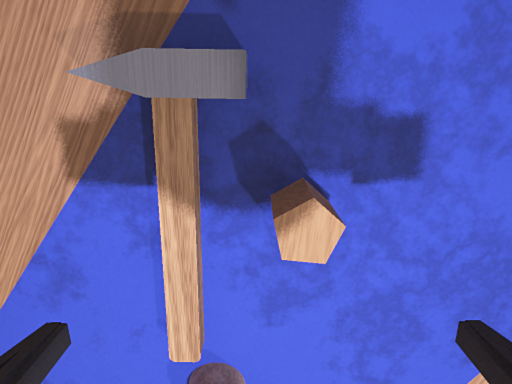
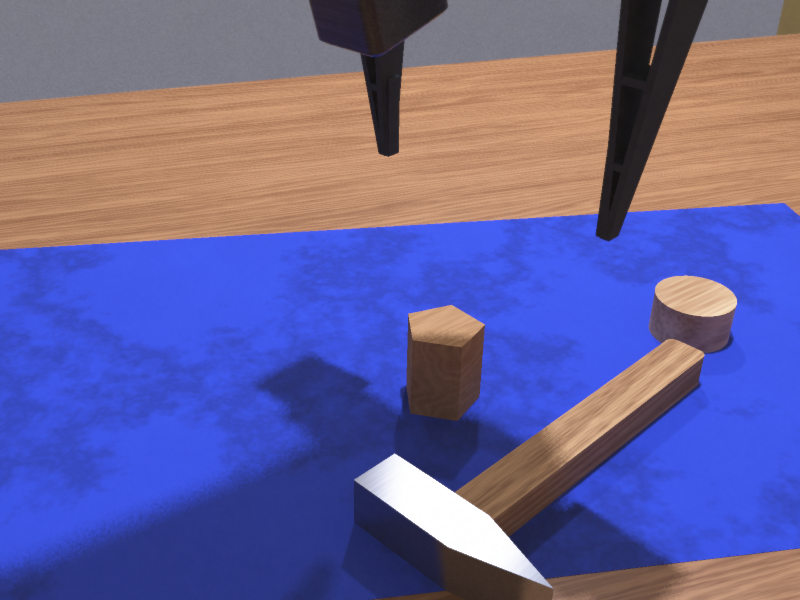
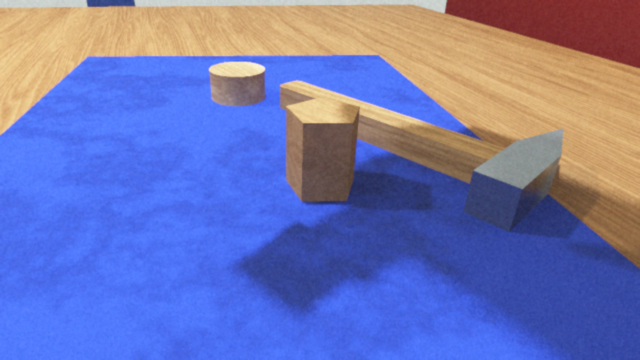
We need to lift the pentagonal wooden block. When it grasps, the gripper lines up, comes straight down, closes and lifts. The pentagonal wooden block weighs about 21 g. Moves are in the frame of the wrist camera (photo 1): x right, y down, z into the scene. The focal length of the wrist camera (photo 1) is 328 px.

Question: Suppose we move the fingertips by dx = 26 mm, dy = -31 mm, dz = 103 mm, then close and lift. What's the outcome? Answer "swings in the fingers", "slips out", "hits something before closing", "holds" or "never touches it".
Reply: holds

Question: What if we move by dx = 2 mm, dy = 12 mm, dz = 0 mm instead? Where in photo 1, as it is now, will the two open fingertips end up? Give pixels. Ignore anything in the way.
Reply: (77, 377) and (462, 375)
